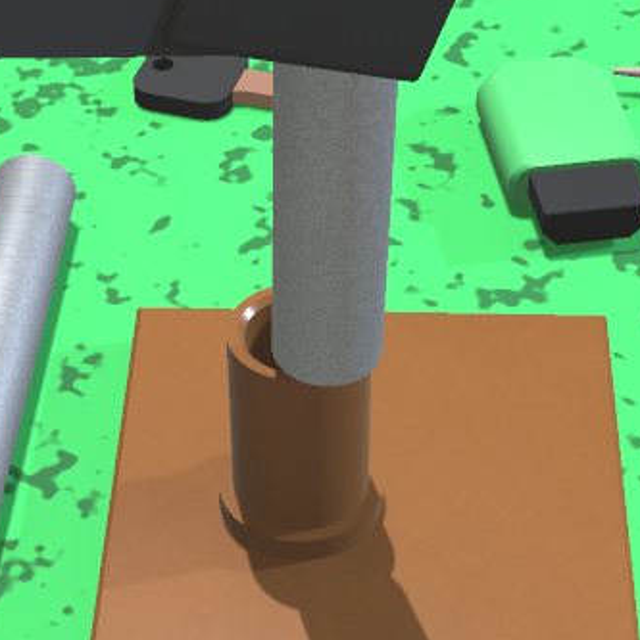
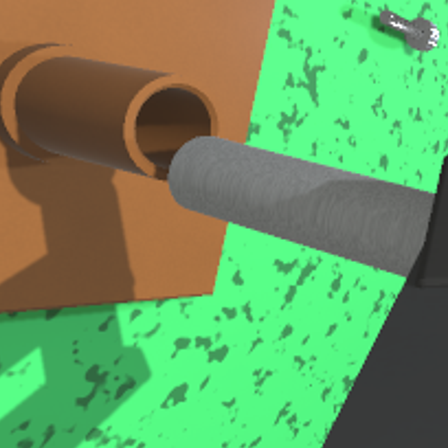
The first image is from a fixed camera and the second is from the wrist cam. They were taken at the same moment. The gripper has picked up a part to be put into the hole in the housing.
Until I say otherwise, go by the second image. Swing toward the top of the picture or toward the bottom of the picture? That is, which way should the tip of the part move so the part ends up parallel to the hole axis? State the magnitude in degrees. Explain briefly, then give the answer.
Tip at (196, 171)
30 mm back along its center line: (330, 209)
If it were straight, that would be at (328, 203)
The difference has a component of 5.6 px toward the bottom of the picture
At about 6.07 px/mm, that's 5.6 / 6.07 = 0.9 mm
Its rear end leans asin(0.9 / 30) = 2° that way, so its tip points toward the top of the picture
Answer: Down, 2 deg

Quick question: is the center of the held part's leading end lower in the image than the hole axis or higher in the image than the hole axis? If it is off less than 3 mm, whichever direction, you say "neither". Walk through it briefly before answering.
Tip at (196, 171), hole at (178, 129)
Gap along the axis ≈ 1.6 mm
Pushed straight in, it lands at (189, 169)
Its miss has a component of 36.9 px toward the bottom of the picture
Scale that way ≈ 5.6 px/mm
Offset = 36.9 / 5.6 = 6.6 mm
Answer: Lower

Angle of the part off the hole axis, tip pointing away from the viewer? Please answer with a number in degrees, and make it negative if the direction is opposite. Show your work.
If it were straight, the part would be seen about 40° from end-on
It's seen about 42° from end-on
Its rear end leans 42 - 40 = 2° away from the viewer, so its tip points toward the viewer
Answer: -2

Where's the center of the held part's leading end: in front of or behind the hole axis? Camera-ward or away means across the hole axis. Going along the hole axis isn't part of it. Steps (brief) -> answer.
The second image: tip at (196, 171), hole at (178, 129)
The first image: tip at (326, 358), hole at (298, 330)
Let g be the gap along the axis, d the offset away from the second image's camera, and s the offset downward in the second image
s ≈ 6.6 mm
In the second image it looks 4.0 mm out along the axis: 0.62 g + 0.78 d - 0.03 s = 4.0
In the first image it looks -3.5 mm out along the axis: 0.74 g - 0.07 d - 0.67 s = -3.5
Solving: g = 1.6 mm, d = 4.1 mm
Answer: Behind

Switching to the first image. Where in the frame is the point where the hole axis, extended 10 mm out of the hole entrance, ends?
(298, 271)

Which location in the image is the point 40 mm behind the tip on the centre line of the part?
(334, 106)

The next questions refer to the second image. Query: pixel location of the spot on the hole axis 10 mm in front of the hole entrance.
(220, 138)

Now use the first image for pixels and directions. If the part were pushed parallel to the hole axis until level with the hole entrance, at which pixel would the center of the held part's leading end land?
(326, 367)
